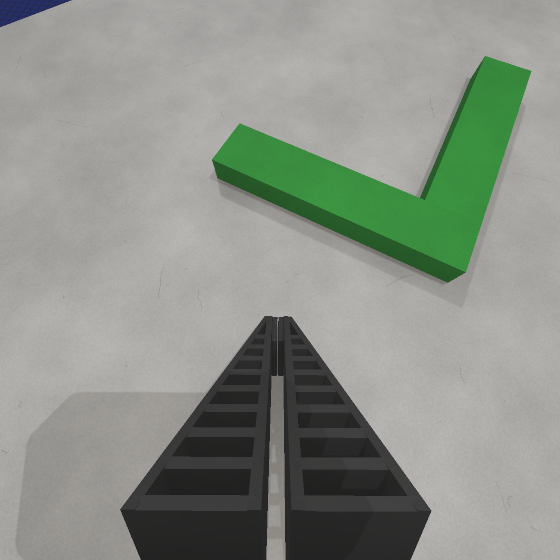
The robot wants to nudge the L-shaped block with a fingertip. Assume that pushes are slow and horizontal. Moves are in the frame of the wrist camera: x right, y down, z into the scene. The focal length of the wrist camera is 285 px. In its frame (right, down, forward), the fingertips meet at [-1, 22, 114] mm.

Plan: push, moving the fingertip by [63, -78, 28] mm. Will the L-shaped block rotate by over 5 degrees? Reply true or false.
false
